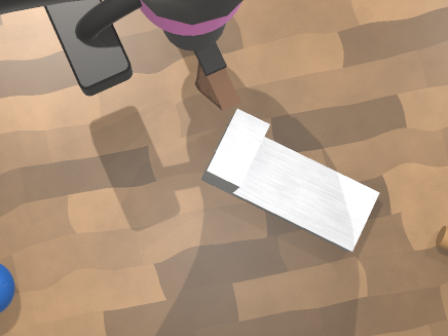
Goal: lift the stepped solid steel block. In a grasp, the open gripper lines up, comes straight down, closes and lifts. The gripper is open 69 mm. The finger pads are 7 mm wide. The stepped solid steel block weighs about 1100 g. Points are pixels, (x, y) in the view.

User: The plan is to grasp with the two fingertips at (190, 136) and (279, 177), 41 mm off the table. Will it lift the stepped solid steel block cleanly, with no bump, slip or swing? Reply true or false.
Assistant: true
